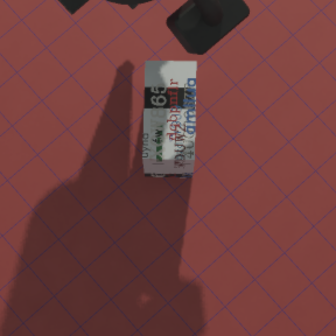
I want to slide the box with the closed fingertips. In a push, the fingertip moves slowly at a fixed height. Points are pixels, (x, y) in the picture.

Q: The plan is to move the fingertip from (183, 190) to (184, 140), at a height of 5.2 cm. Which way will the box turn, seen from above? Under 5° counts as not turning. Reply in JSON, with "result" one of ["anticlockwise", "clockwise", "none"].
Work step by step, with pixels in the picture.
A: In the picture, it goes mostly up.
The center of mass is at (169, 121).
The push's line passes right of the center of mass.
Pushing up, right of the center of mass, turns it counterclockwise.
Answer: {"result": "anticlockwise"}
